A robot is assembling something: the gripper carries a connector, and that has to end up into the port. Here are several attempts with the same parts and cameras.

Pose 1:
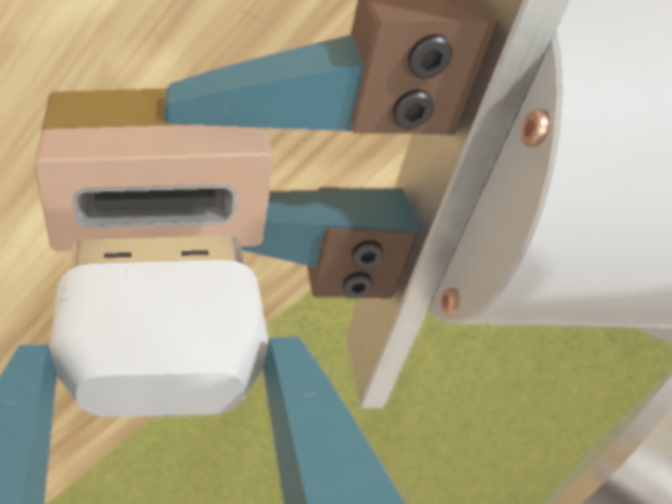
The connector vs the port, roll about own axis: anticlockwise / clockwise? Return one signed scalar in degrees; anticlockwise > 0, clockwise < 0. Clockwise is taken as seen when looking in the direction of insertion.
0
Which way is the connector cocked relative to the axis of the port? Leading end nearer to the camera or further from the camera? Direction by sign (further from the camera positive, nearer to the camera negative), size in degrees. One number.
0
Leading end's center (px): (156, 253)
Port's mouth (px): (155, 206)

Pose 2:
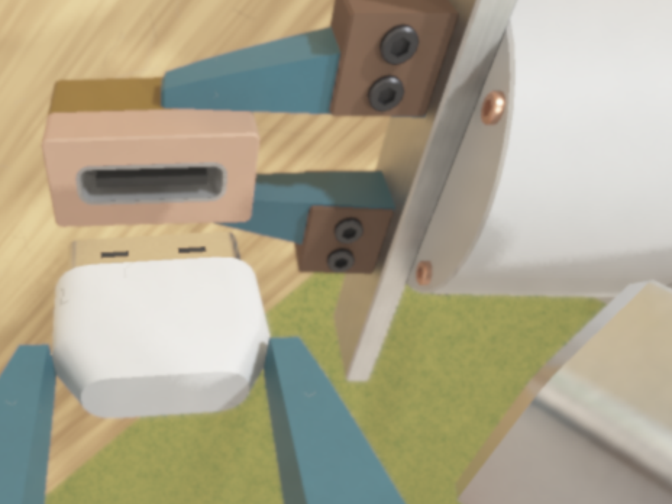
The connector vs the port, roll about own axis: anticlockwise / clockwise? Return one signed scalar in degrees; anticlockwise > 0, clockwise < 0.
0
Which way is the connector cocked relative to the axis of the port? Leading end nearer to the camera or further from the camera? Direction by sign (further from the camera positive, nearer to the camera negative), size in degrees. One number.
-2
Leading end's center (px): (152, 250)
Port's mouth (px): (151, 184)

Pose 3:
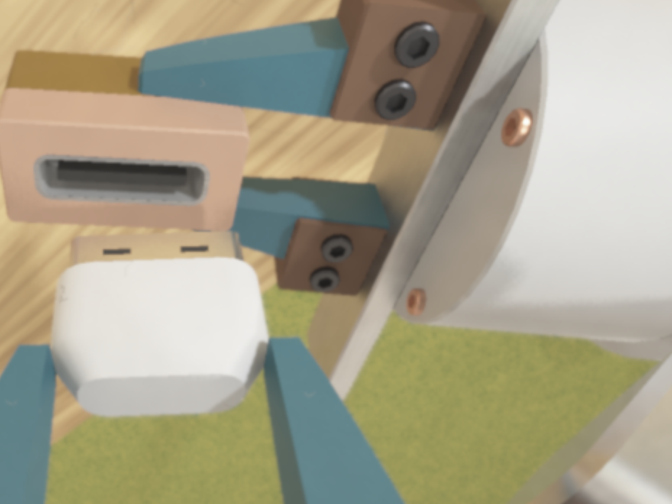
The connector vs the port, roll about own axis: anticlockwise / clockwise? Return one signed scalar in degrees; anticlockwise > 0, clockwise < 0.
+5
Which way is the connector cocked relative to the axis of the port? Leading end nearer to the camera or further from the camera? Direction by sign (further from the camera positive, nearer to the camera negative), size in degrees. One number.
-1
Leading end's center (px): (155, 248)
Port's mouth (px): (122, 181)

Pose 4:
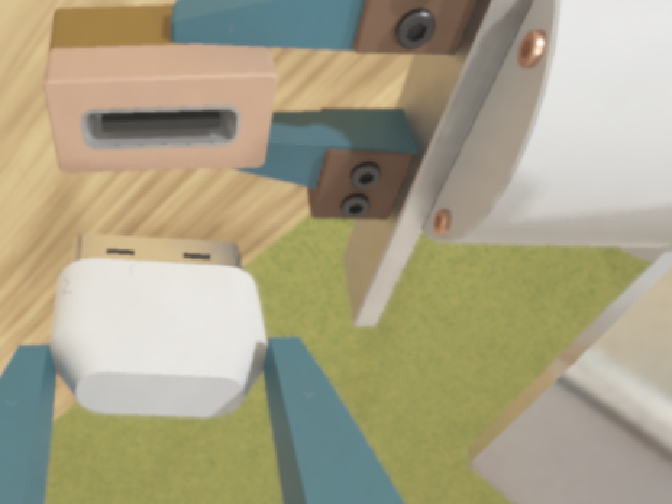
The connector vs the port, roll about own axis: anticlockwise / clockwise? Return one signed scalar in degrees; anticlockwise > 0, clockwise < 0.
-7
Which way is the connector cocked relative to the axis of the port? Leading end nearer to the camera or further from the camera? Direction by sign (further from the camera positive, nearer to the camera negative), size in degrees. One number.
+7
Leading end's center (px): (156, 253)
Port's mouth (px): (161, 128)

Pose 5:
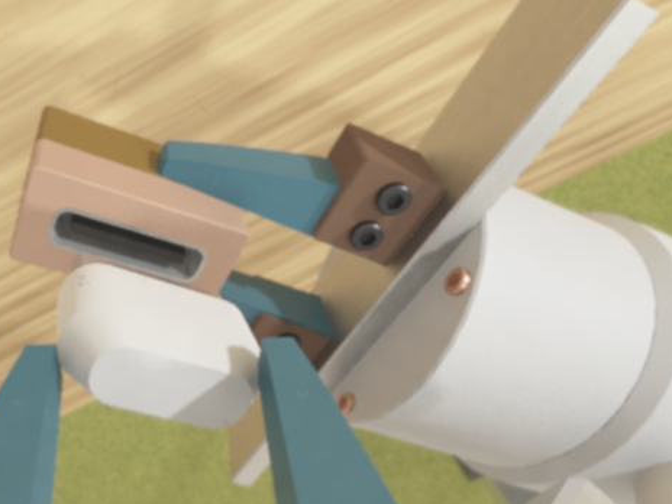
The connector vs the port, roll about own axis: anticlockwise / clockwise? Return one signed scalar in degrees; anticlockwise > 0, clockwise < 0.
-2
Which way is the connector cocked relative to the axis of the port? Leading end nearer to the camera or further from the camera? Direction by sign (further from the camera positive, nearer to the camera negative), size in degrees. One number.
+12
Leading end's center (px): (146, 290)
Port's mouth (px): (129, 247)
